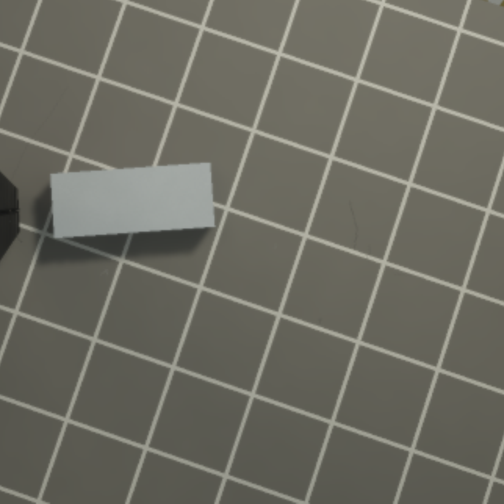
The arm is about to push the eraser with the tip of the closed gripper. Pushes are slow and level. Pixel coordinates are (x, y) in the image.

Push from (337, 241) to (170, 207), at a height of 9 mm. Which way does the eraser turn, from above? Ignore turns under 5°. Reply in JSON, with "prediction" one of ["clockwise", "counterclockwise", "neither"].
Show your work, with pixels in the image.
In the image, it goes mostly left.
The center of mass is at (133, 199).
The push's line passes through the center of mass.
Pushing left, through the center of mass, slides it with almost no turn.
Answer: {"prediction": "neither"}
